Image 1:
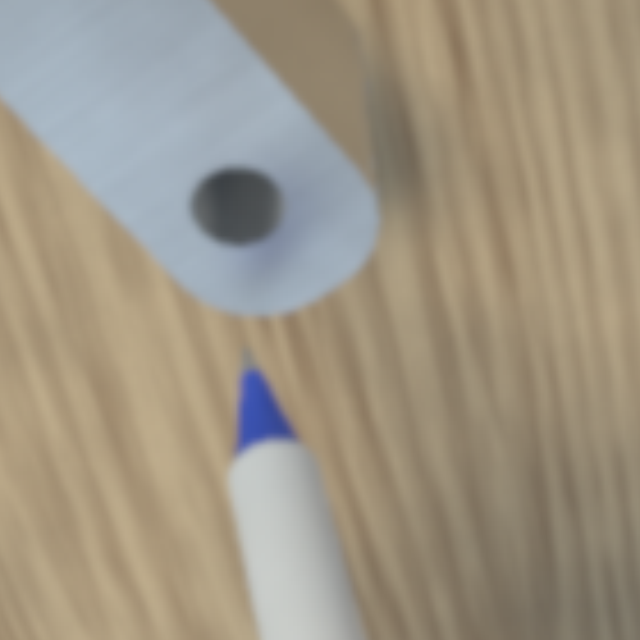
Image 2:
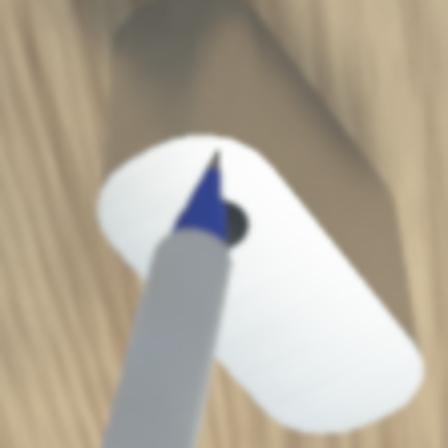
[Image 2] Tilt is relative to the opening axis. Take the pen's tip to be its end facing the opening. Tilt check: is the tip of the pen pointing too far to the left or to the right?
right

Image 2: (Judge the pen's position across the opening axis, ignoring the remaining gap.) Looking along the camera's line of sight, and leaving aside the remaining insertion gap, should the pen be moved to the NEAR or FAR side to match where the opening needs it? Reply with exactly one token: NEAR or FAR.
FAR

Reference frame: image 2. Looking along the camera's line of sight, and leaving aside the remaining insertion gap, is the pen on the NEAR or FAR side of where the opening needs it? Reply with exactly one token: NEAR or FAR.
NEAR

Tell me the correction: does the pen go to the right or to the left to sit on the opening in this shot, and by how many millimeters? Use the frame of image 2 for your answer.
To the left, 0.8 millimeters

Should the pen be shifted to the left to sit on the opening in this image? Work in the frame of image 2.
Yes
